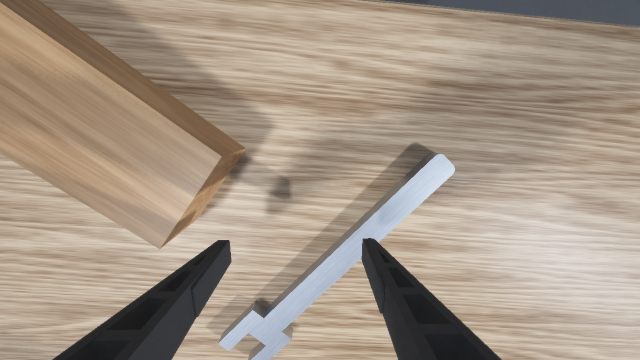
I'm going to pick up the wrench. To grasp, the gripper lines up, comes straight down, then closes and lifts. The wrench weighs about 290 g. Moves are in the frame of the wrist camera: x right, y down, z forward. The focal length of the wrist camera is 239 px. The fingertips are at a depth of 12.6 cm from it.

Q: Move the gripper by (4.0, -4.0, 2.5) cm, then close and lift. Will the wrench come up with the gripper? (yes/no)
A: no

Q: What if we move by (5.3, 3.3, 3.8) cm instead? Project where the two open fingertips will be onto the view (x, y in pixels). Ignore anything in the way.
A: (328, 282) and (428, 281)
